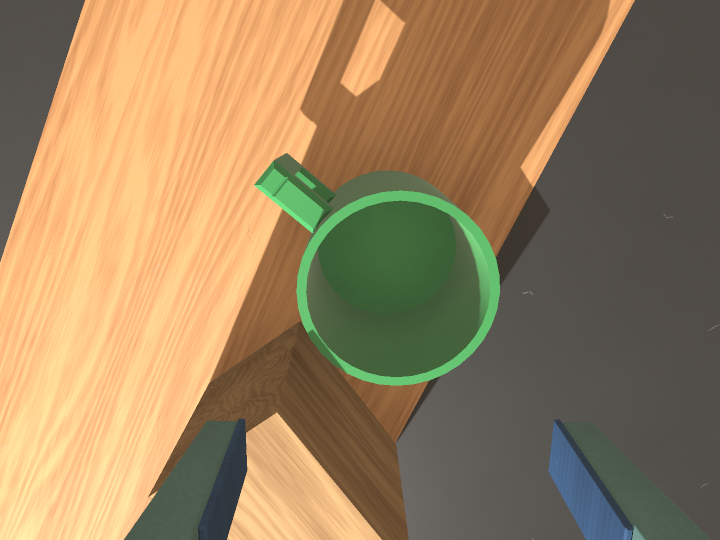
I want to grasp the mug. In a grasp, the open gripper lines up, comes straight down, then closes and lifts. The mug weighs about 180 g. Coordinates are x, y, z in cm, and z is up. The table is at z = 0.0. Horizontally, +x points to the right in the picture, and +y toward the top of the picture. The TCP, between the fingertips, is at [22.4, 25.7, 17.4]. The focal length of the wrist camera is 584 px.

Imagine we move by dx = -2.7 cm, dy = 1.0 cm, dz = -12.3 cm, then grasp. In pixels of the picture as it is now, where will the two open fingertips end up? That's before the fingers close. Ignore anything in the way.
[230, 255] and [385, 256]

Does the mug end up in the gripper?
Yes

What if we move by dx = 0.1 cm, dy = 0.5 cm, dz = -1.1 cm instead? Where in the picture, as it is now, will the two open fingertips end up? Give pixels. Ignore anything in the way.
[256, 395] and [539, 397]

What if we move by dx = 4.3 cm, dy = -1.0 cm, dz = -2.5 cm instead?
[439, 421] and [685, 422]

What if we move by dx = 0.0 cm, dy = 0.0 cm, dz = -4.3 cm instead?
[274, 359] and [499, 360]
